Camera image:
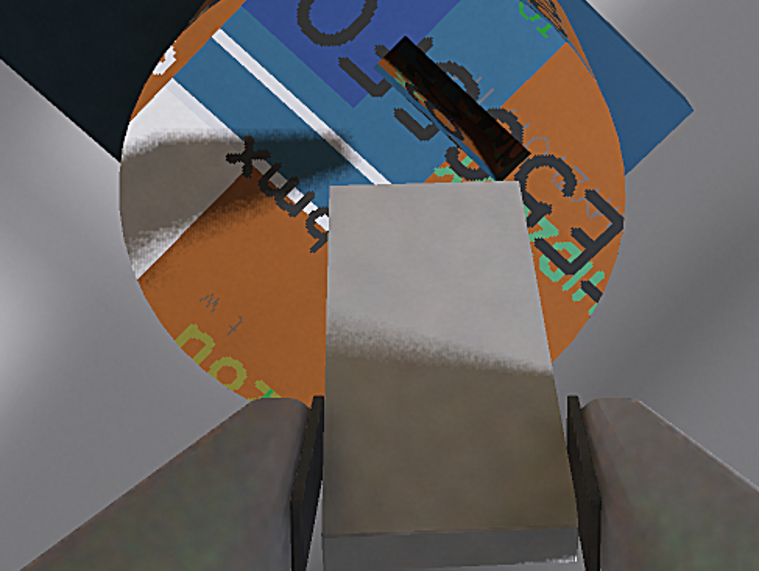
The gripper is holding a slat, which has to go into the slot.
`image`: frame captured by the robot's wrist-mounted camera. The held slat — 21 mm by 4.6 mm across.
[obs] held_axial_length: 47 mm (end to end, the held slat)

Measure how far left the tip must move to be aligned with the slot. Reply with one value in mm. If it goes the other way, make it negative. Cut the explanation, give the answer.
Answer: -4
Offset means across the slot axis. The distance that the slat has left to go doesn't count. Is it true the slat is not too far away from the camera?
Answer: No
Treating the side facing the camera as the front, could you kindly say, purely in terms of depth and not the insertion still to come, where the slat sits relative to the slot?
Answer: Behind it
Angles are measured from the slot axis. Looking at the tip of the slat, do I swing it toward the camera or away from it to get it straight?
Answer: Away
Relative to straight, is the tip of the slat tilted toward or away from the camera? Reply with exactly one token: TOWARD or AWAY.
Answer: TOWARD
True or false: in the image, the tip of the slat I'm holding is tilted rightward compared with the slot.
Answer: False
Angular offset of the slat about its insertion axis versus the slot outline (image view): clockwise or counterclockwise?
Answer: counterclockwise
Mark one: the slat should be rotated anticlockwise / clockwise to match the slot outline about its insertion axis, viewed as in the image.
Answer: clockwise
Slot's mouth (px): x=452, y=111
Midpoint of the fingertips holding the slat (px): x=445, y=429
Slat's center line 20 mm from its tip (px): x=433, y=321
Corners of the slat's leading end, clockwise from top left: x=329, y=184, x=518, y=179, x=517, y=212, x=330, y=217
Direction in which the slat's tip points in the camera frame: [-0.06, -0.51, 0.86]
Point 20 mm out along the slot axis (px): x=455, y=162
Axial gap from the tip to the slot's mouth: 22 mm
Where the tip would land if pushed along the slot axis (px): x=425, y=138
